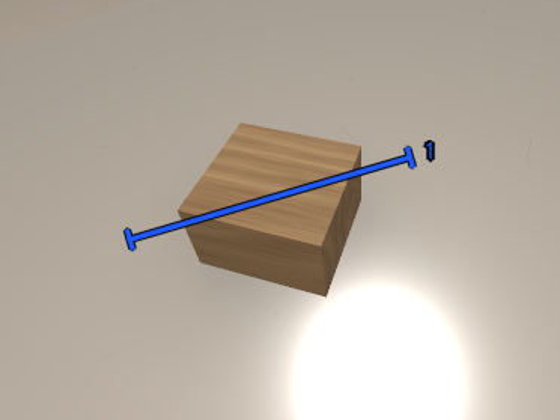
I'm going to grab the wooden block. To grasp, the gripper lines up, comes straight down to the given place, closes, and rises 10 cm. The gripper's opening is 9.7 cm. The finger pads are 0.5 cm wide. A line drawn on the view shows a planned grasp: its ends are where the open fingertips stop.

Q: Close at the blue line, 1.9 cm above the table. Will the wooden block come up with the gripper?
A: Yes
